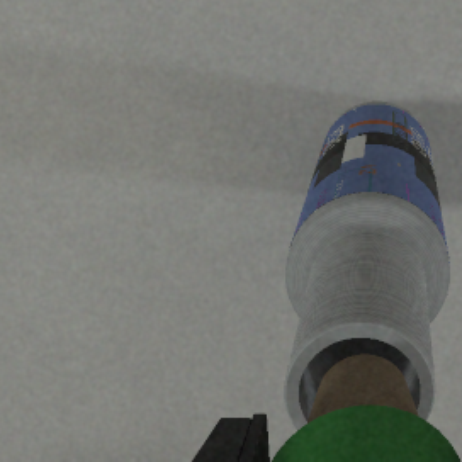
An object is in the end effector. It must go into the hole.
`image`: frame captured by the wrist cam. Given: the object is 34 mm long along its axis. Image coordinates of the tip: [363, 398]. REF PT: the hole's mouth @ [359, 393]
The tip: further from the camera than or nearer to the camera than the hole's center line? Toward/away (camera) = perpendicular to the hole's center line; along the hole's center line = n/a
Nearer
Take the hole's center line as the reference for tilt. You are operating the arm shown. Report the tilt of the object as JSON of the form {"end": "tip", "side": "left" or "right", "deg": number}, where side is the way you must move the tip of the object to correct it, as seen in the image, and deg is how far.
{"end": "tip", "side": "right", "deg": 3}
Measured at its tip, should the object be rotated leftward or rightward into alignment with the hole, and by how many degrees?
Rightward, 3°
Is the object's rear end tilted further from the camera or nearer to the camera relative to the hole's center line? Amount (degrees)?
Nearer, 5°
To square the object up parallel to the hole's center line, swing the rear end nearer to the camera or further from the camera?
Further
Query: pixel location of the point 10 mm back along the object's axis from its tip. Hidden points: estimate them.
[363, 439]
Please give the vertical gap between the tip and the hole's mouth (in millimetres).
2.5 mm
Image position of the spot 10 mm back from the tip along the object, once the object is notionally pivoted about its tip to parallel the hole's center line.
[360, 444]
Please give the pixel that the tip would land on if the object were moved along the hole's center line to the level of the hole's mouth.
[363, 387]
